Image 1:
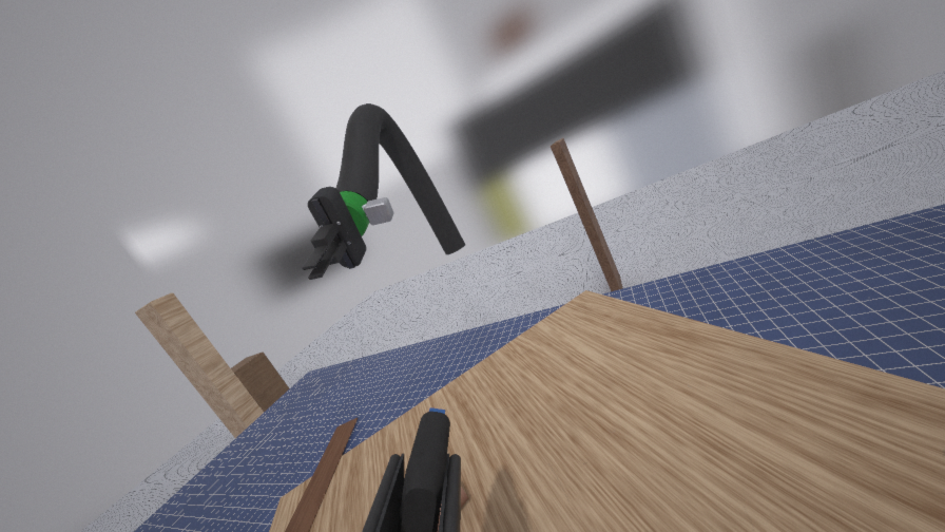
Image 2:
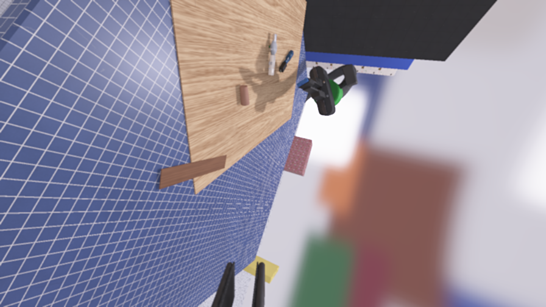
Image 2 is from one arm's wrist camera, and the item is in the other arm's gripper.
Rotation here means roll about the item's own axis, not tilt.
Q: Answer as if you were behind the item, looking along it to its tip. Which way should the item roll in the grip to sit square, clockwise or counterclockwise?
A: counterclockwise
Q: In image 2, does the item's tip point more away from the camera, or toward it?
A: toward
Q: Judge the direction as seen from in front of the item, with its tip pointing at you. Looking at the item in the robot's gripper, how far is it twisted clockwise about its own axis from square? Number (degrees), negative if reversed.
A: -8
